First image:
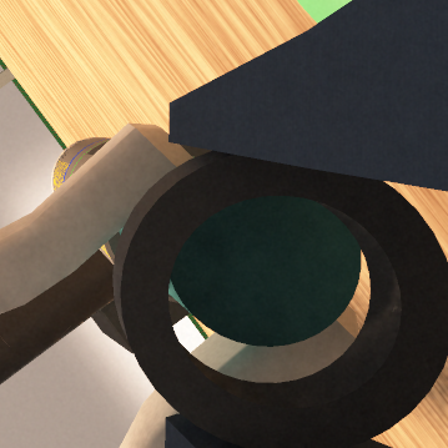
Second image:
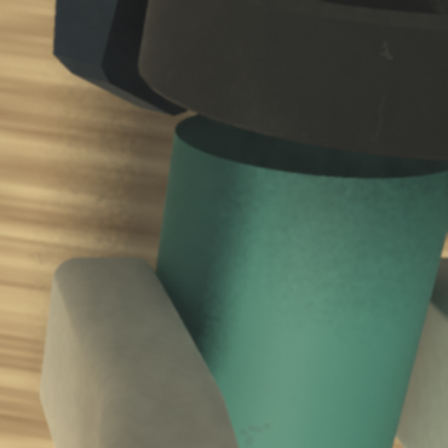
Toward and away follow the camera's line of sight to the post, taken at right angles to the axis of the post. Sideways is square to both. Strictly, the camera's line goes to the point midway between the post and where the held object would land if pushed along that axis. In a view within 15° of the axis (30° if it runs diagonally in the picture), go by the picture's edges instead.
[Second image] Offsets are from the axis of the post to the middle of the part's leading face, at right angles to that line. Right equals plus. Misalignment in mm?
1.8 mm

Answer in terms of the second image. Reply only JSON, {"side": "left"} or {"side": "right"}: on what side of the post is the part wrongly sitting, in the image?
{"side": "right"}

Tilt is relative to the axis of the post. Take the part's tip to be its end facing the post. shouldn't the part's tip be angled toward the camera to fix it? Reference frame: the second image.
yes

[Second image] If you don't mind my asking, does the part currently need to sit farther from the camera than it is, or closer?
farther

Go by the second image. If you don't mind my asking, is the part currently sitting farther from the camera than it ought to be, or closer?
closer

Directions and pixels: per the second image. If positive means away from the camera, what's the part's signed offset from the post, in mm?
-1.8 mm

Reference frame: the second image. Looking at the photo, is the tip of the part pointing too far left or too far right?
It's pointing too far left.
